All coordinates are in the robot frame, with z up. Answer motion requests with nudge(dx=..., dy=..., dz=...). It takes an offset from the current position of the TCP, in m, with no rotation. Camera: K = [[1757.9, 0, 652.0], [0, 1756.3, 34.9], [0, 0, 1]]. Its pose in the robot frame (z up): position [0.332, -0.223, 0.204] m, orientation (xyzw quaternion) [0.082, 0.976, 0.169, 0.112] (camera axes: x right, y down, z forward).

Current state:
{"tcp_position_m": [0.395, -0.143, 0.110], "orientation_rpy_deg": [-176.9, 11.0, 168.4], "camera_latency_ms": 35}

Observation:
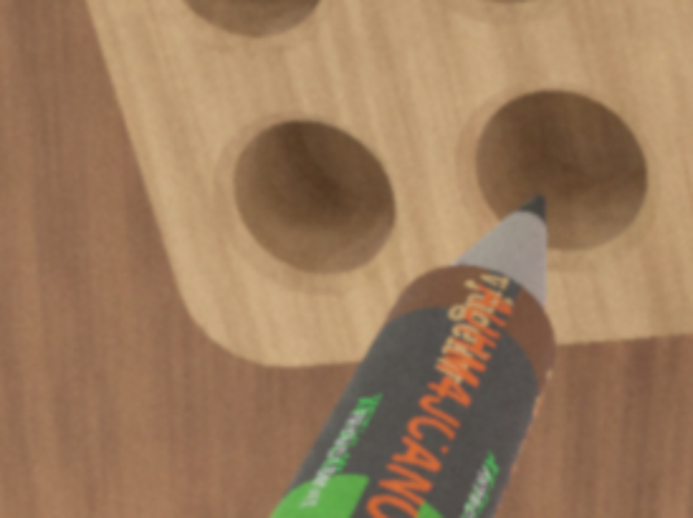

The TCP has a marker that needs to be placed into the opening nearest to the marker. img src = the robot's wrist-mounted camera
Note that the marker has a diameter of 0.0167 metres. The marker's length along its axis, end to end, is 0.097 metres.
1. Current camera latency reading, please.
35 ms
